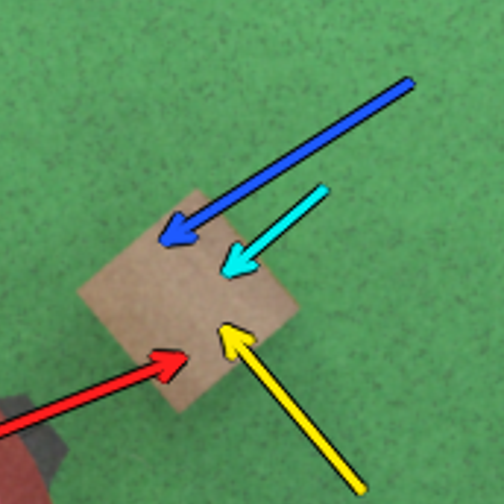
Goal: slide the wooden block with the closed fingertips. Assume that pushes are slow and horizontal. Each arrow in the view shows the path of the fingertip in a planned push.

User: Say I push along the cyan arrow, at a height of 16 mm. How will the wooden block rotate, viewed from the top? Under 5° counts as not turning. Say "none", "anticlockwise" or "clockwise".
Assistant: none
